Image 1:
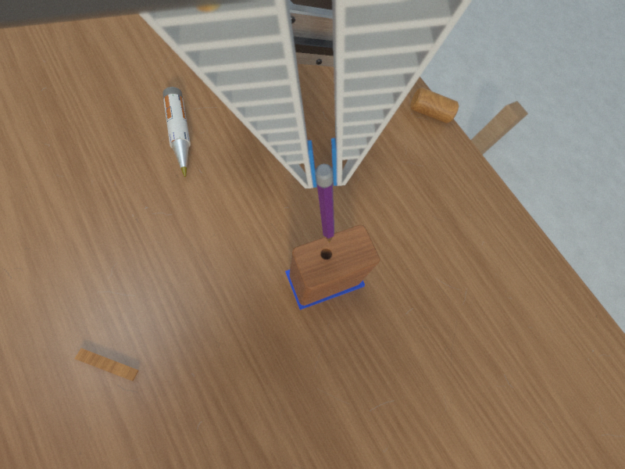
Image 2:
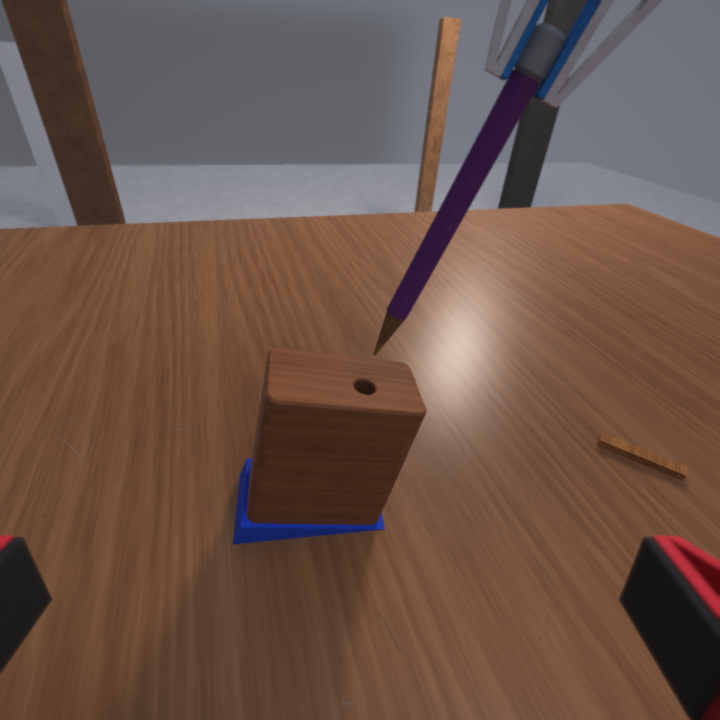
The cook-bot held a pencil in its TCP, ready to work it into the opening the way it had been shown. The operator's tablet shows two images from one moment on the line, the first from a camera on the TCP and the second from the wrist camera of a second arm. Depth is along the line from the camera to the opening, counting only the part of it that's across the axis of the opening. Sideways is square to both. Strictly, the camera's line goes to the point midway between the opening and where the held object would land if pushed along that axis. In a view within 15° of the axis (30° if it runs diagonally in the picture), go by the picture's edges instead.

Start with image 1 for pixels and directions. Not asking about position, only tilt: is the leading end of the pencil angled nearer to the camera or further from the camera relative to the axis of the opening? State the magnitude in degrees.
4 degrees further
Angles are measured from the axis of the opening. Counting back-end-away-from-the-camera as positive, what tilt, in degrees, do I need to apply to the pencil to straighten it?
4 degrees
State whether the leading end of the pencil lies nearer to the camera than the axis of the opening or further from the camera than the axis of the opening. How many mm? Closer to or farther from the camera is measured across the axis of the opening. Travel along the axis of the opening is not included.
2.7 mm further
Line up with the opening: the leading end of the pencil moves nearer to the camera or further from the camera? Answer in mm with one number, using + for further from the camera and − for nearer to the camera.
-2.7
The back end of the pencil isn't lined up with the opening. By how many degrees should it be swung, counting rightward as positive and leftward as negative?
+8°
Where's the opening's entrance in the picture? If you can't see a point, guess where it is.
(326, 253)
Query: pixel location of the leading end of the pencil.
(329, 242)
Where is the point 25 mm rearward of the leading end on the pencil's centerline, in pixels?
(328, 227)
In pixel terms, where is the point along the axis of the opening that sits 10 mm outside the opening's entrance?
(328, 249)
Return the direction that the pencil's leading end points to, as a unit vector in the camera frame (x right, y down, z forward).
[0.07, 0.35, 0.93]
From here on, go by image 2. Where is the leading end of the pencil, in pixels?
(374, 354)
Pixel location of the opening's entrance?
(364, 386)
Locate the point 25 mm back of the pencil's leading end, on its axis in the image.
(409, 290)
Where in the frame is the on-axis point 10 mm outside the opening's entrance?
(372, 363)
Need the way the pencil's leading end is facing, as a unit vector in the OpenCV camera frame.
[-0.39, 0.74, 0.55]
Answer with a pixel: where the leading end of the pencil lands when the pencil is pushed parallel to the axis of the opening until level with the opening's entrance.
(362, 391)
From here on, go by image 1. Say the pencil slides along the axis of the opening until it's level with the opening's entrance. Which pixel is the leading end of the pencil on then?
(326, 249)
